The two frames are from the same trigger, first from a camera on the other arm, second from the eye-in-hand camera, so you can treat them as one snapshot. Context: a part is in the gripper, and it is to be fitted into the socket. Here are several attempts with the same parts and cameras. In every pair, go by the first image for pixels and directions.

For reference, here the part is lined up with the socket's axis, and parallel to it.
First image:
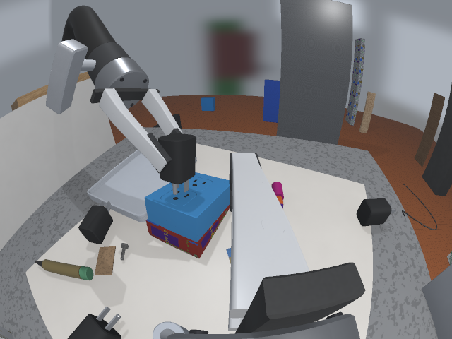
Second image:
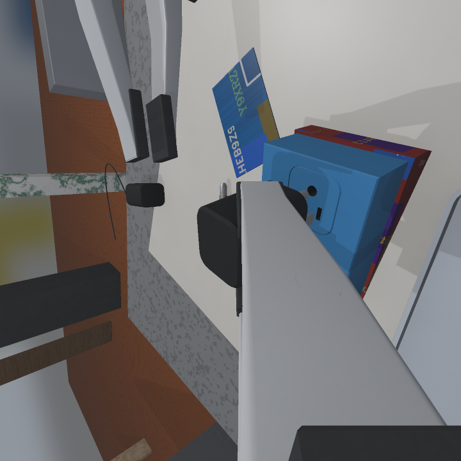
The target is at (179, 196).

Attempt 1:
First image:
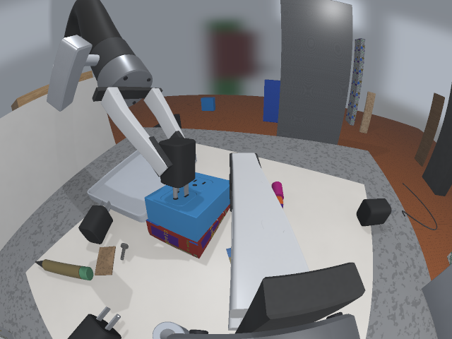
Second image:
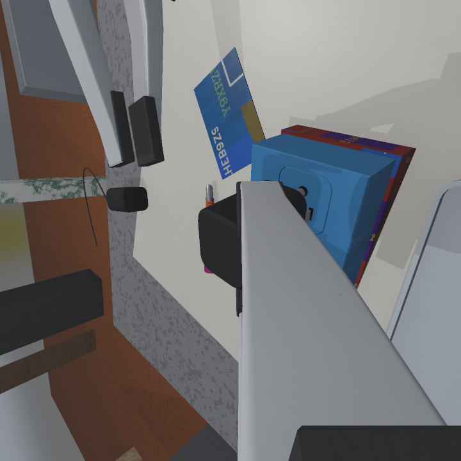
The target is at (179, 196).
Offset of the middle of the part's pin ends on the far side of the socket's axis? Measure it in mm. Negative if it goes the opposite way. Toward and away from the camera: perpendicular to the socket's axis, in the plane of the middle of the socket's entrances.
0
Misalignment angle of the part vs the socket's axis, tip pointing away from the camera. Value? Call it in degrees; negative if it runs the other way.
0
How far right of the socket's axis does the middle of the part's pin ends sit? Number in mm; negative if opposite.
0
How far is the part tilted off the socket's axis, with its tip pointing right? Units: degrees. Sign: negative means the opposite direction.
0
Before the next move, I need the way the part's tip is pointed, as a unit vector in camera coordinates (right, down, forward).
[-0.07, 0.93, 0.35]

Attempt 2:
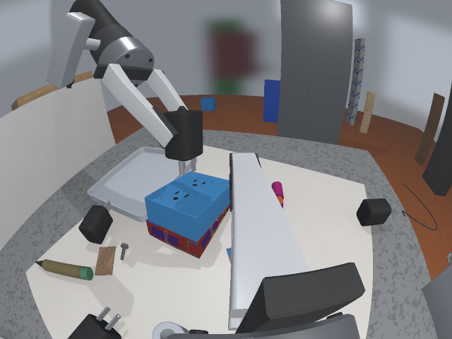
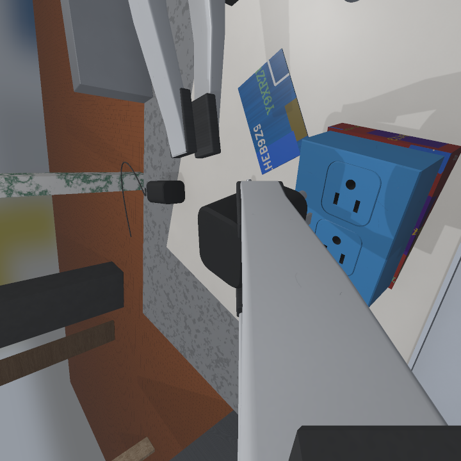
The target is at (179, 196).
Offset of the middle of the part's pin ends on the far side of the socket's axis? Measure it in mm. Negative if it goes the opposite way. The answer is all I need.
-6
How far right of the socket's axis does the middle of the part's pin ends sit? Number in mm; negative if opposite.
8
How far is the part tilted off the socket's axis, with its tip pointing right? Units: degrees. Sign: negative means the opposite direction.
2
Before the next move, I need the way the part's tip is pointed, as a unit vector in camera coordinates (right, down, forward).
[-0.02, 0.93, 0.36]

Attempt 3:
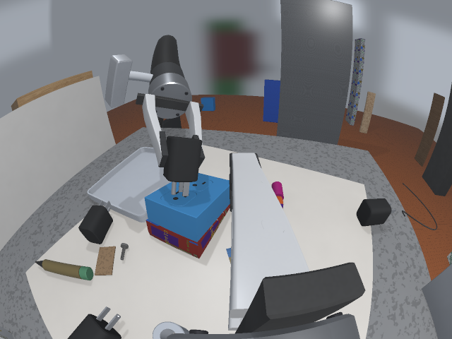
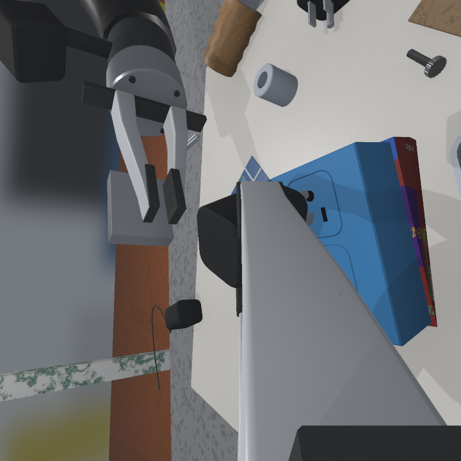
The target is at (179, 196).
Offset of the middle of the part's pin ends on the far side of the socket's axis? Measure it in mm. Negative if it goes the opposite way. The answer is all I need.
-3
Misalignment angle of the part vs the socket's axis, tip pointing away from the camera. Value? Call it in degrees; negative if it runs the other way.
-9
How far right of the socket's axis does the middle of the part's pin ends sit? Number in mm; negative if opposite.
0
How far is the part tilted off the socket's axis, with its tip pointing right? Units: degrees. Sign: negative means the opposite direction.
-7
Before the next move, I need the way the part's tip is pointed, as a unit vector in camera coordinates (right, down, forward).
[-0.14, 0.97, 0.17]

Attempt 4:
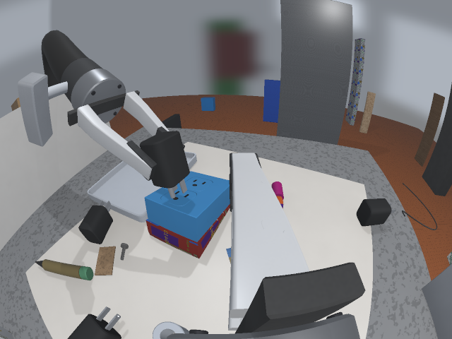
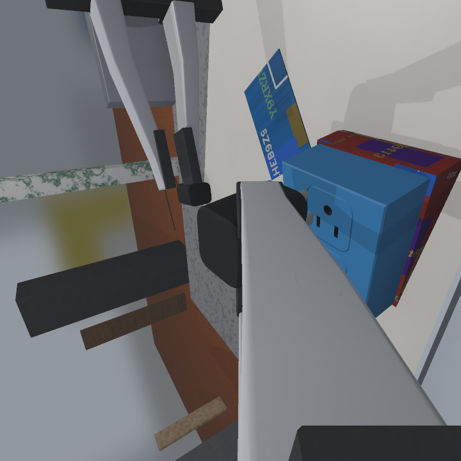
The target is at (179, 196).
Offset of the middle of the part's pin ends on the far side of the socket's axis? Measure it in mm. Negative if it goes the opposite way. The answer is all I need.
-13
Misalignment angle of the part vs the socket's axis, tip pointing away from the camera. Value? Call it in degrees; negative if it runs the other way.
2
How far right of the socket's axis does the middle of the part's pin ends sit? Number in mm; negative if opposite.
-2
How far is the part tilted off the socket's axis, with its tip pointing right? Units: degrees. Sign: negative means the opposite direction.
14
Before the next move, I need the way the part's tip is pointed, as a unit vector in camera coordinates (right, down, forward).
[0.16, 0.88, 0.44]
